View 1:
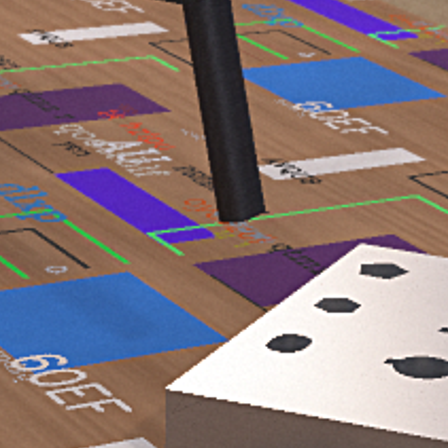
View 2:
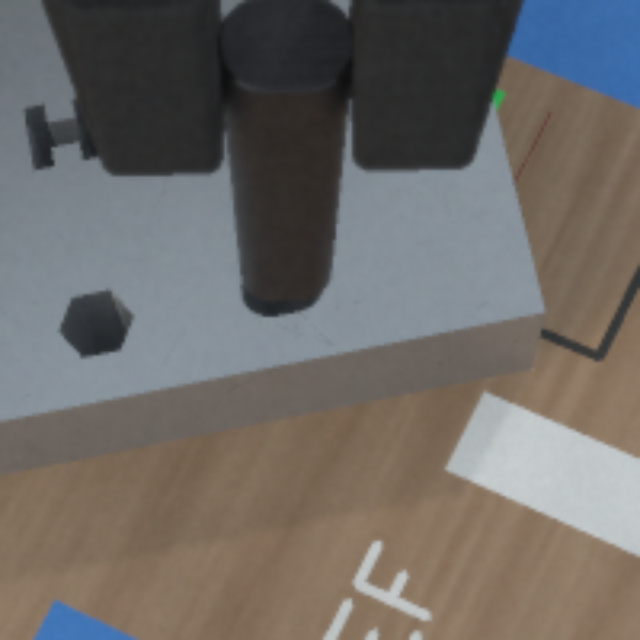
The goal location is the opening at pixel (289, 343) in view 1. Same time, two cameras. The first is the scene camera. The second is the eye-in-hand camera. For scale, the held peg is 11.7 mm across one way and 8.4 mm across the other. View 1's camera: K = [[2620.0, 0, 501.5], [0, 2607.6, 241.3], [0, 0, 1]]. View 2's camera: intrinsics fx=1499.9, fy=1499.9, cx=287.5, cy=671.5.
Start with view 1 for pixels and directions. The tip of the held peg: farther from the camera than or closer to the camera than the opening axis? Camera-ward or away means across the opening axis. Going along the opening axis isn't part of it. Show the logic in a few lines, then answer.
View 1: tip at [242, 215], opening at [289, 343]
View 2: tip at [286, 269], opening at [282, 286]
Let g be the gap along the axis, d the offset away from view 1's camera, and s the offset to the right in view 1
s ≈ -11.0 mm
In view 1 it looks 27.6 mm out along the axis: 0.94 g + 0.35 d = 27.6
In view 2 it looks 0.8 mm across the axis (right is positive): -0.89 d - 0.46 s = 0.8
Solving: g = 27.6 mm, d = 4.8 mm
Final answer: farther
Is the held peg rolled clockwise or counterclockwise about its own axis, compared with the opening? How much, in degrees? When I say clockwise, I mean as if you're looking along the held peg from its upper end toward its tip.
clockwise, 10 degrees
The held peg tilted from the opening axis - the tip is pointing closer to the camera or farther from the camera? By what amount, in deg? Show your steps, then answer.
If it were straight, the held peg would be seen about 72° from end-on
It's seen about 76° from end-on
Its upper end leans 76 - 72 = 4° farther from the camera, so its tip points closer to the camera
Final answer: closer, 4 degrees
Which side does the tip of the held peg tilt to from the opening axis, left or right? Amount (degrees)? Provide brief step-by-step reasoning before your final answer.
Tip at [242, 215]
30 mm back along its center line: [220, 83]
If it were straight, that would be at [245, 83]
The difference has a component of 25.8 px left
At about 4.68 px/mm, that's 25.8 / 4.68 = 5.5 mm
Its upper end leans asin(5.5 / 30) = 11° that way, so its tip points right
Final answer: right, 11 degrees
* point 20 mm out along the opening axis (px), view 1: [291, 257]
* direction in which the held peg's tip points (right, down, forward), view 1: [0.13, 0.95, 0.27]
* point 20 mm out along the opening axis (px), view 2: [272, 216]
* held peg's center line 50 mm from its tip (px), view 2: [286, 106]
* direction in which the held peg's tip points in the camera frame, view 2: [0.00, 0.03, 1.00]
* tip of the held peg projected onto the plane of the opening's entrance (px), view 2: [297, 361]
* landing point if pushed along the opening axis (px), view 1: [239, 334]
